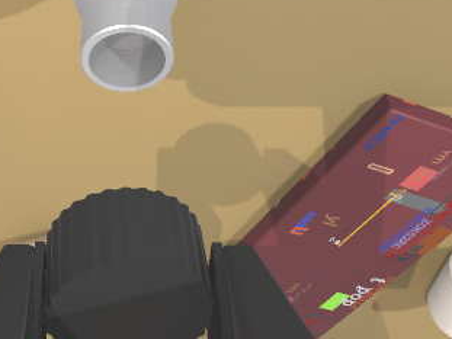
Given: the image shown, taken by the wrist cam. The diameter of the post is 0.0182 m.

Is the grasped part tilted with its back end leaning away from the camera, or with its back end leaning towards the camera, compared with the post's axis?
Towards
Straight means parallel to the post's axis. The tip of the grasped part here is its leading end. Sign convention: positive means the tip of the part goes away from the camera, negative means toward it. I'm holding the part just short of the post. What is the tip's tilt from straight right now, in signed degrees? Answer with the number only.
6.7
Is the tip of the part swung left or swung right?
It's swung left.
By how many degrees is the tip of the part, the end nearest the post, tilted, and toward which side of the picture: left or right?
3.3° to the left
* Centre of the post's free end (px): [127, 60]
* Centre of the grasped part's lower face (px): [124, 241]
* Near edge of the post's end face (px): [126, 25]
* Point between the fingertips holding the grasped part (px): [127, 272]
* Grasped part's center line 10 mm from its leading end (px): [128, 298]
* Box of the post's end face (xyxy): [80, 25, 173, 92]
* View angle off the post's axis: 44.9°
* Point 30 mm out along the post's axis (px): [129, 190]
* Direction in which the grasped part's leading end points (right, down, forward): [-0.08, -0.54, 0.84]
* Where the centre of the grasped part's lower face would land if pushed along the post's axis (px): [122, 62]
